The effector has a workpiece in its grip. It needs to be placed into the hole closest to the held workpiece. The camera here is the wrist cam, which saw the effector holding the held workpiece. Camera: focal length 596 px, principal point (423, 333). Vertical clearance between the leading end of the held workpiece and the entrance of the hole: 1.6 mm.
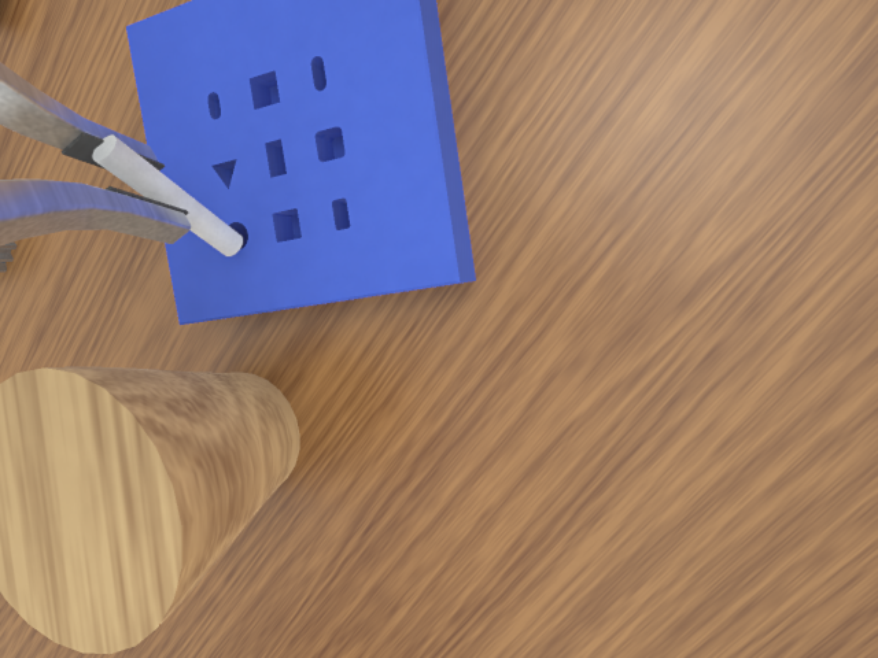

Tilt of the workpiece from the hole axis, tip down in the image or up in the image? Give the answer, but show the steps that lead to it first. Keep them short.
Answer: Tip at (232, 245)
30 mm back along its center line: (126, 164)
If it were straight, that would be at (129, 242)
The difference has a component of 79.3 px up in the image
At about 5.4 px/mm, that's 79.3 / 5.4 = 14.7 mm
Its back end leans asin(14.7 / 30) = 29° that way, so its tip points down in the image
Final answer: down
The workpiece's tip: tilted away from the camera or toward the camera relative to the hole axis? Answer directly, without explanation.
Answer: toward
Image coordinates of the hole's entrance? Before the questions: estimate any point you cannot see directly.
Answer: (236, 236)
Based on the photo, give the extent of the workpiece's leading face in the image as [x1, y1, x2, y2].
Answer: [222, 234, 242, 256]
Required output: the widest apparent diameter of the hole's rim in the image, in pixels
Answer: 28 px
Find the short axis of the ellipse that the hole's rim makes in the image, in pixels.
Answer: 23 px
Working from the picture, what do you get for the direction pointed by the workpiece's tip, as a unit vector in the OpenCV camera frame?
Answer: [0.42, 0.39, 0.82]
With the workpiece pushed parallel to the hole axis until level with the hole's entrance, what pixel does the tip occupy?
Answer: (237, 245)
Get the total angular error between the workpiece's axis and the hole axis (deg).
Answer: 31°
